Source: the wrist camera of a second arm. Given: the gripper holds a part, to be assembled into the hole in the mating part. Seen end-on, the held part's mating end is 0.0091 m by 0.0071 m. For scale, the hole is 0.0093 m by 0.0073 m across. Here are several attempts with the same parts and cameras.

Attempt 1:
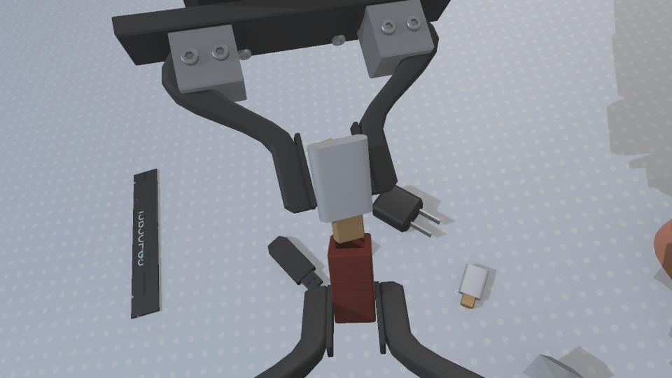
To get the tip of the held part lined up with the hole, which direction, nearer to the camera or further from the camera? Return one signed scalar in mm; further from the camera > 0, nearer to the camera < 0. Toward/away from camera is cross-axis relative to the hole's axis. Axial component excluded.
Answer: -0.1
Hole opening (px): [349, 243]
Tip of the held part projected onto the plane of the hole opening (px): [349, 243]

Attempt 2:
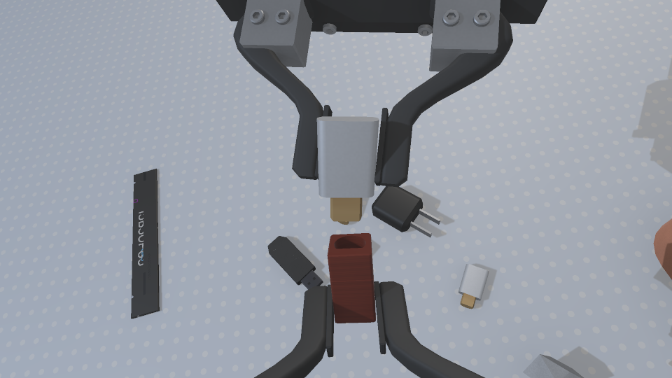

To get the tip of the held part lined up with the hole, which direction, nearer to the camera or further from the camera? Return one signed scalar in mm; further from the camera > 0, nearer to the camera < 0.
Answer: -1.7
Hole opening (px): [349, 243]
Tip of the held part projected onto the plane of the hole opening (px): [348, 240]

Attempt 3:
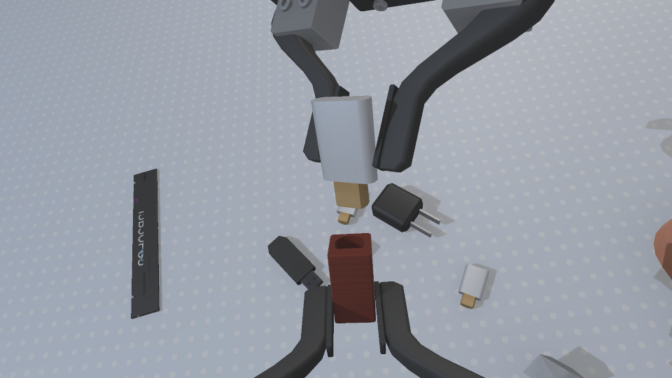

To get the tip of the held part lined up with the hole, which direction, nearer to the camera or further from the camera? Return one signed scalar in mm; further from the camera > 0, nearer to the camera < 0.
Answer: 2.1
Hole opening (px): [349, 243]
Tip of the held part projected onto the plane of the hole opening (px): [356, 246]

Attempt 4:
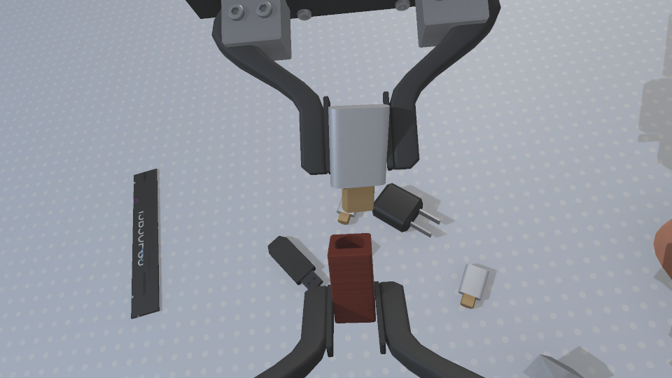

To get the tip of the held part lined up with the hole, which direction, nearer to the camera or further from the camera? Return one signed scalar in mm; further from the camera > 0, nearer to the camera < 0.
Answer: -1.2
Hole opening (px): [349, 243]
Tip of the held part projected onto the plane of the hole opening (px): [360, 240]

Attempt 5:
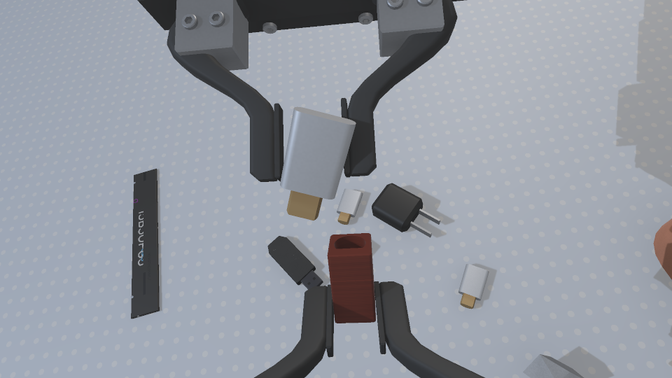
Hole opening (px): [349, 243]
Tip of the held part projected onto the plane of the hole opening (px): [306, 247]

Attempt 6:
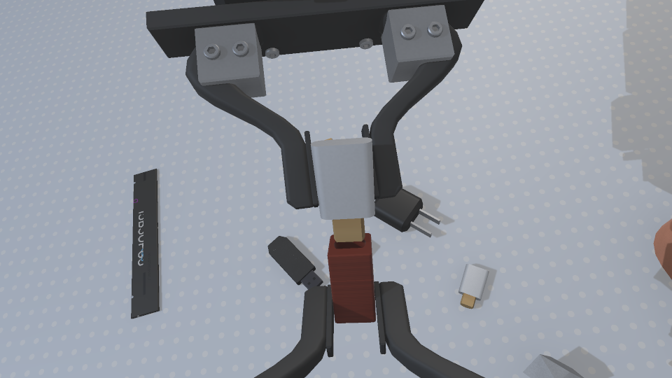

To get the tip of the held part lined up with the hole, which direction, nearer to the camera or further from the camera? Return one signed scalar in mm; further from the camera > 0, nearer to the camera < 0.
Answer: 0.0
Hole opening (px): [349, 243]
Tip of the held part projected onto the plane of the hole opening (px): [350, 243]

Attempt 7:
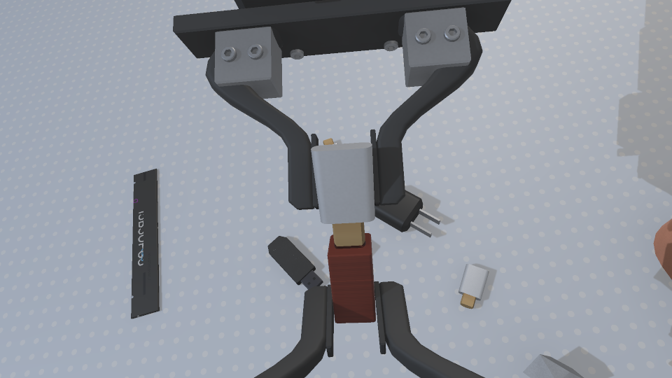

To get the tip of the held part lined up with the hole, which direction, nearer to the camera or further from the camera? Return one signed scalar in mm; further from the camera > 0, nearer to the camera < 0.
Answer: 0.0
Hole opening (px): [349, 243]
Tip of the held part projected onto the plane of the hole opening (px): [349, 243]

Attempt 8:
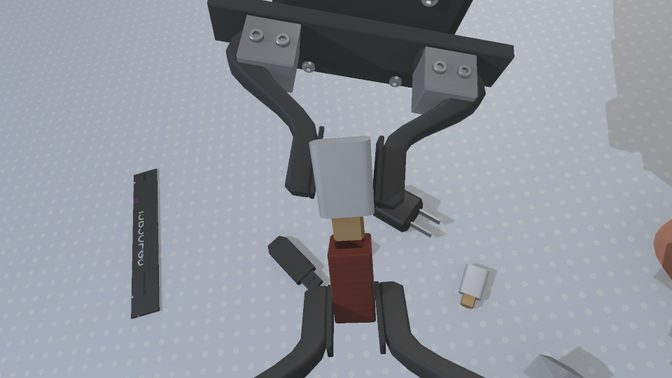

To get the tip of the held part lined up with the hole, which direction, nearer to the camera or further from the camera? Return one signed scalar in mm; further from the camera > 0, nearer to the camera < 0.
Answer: 0.0
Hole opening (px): [349, 243]
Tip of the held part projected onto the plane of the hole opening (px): [349, 243]
